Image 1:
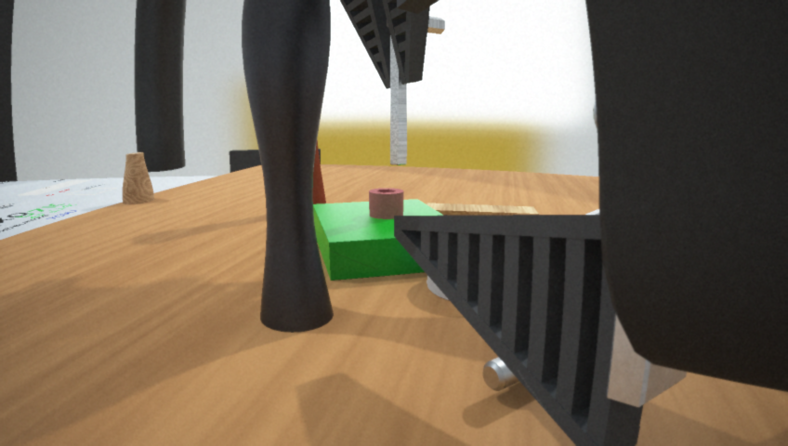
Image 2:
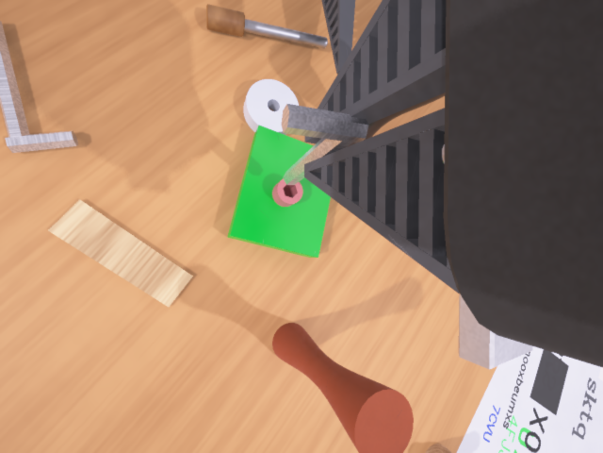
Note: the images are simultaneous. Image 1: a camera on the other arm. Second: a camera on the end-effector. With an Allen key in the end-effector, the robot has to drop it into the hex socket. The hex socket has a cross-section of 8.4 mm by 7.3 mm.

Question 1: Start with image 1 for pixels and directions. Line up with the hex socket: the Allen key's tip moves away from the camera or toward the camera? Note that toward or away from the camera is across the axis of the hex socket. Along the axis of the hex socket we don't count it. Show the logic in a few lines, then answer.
Image 1: tip at (398, 164), hex socket at (386, 190)
Image 2: tip at (289, 178), hex socket at (290, 190)
Let g be the gap along the axis, d the offset away from image 1's camera, and s the offset to the right in image 1
s ≈ 4.9 mm
In image 1 it looks 10.8 mm out along the axis: 0.98 g + 0.17 d = 10.8
In image 2 it looks 3.1 mm out along the axis: 0.38 g - 0.84 d - 0.4 s = 3.1
Solving: g = 11.2 mm, d = -1.0 mm
Answer: away
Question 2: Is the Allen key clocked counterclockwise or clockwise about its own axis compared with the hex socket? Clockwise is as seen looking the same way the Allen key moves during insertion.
counterclockwise
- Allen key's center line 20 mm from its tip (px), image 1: (398, 114)
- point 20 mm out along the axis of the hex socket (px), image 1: (386, 142)
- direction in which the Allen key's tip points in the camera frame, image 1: [0.00, 0.97, 0.24]
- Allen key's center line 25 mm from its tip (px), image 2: (308, 162)
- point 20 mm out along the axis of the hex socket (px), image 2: (303, 181)
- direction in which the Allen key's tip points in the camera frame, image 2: [-0.35, 0.10, 0.93]
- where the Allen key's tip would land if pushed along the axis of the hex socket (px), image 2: (283, 183)
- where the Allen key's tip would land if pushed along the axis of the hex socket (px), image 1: (398, 191)
